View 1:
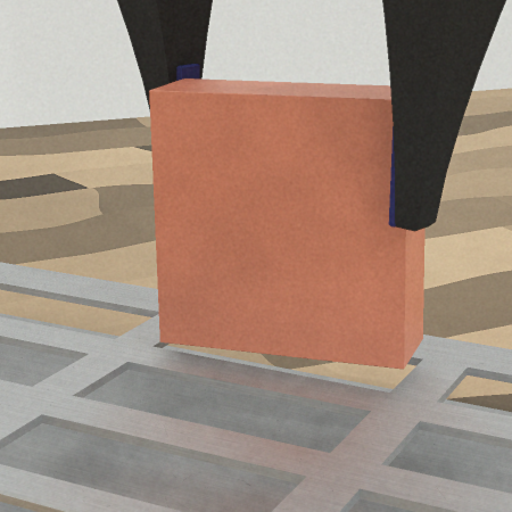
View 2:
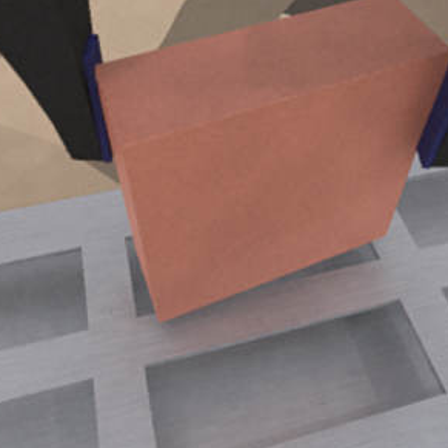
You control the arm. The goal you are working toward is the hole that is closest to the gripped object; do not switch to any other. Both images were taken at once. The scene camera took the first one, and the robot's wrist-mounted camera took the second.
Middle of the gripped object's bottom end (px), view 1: (291,341)
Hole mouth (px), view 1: (286,352)
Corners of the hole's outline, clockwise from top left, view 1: (152,346), (197,318), (423,359), (389,392)
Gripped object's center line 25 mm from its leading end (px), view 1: (290,236)
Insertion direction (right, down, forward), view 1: [-0.01, 0.96, 0.27]
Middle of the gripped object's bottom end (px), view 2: (262,243)
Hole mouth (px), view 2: (251,248)
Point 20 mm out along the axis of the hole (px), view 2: (255,200)
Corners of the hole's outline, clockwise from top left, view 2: (124,237), (346,190), (380,259), (136,317)
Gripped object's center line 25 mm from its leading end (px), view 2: (266,180)
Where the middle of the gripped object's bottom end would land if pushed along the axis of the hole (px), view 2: (261,252)
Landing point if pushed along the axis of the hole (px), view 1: (291,356)

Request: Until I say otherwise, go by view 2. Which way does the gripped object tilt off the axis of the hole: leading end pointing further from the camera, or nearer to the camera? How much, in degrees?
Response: 0 degrees

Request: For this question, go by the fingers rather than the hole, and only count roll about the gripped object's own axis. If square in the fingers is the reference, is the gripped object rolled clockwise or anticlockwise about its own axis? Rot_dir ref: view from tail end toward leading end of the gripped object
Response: Anticlockwise

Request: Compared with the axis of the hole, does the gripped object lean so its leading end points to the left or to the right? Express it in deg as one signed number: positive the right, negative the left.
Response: 1

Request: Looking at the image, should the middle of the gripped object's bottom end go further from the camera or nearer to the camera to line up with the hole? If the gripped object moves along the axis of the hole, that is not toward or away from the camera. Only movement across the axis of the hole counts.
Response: Further

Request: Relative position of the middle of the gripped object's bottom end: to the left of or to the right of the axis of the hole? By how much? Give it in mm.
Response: Right, 2.5 mm

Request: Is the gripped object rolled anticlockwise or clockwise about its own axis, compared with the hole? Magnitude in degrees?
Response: Anticlockwise, 7 degrees

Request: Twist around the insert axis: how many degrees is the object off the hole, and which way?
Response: 7°, counterclockwise
